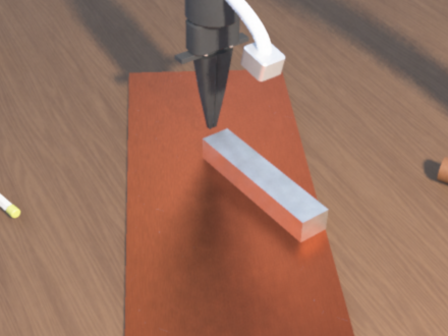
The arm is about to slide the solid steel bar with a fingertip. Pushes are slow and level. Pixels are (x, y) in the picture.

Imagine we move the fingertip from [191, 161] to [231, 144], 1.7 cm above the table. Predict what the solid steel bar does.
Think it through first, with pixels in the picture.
In the picture, it goes mostly right.
The center of mass is at [261, 181].
The push's line passes above the center of mass.
Pushing right, above the center of mass, turns it clockwise.
Answer: It slides, and turns clockwise by about 20° (seen from above).
